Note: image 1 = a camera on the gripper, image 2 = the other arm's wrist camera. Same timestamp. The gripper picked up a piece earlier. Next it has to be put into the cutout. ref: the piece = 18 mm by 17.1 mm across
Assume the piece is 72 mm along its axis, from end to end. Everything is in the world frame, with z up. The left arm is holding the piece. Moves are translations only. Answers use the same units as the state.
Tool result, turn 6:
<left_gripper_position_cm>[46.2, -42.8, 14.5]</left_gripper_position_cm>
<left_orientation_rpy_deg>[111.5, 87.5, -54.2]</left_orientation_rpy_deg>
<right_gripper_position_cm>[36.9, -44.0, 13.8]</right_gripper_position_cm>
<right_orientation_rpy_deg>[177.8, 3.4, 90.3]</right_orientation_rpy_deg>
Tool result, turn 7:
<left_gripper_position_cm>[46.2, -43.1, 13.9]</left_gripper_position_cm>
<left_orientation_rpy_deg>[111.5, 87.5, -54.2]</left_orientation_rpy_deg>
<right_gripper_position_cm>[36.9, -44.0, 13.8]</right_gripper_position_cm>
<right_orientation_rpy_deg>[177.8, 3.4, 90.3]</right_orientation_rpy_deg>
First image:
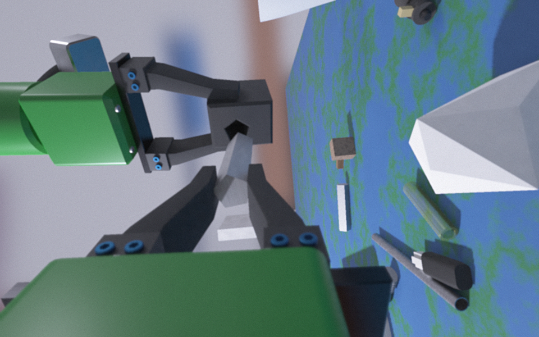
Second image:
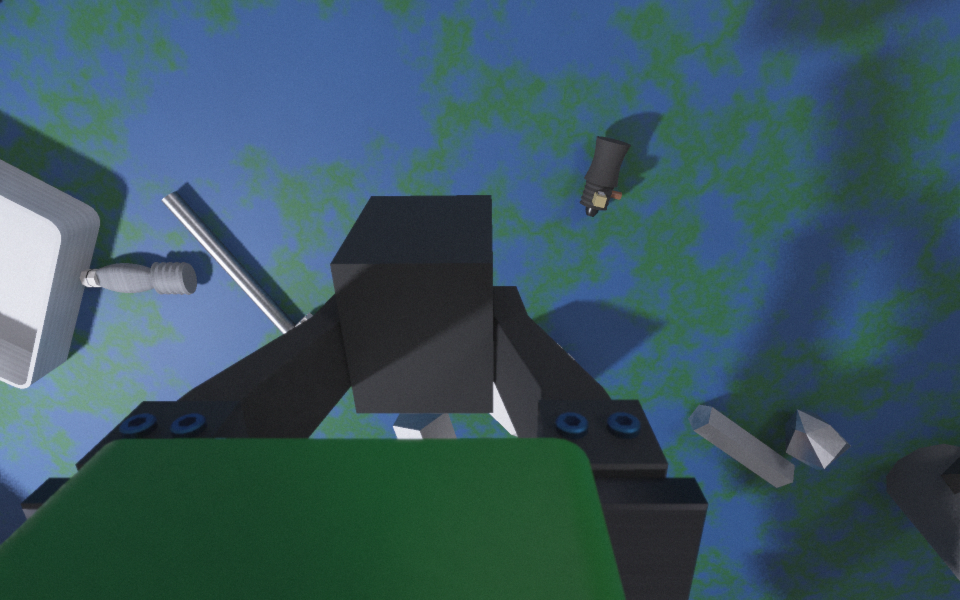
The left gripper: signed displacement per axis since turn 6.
[0.0, -0.3, -0.6]
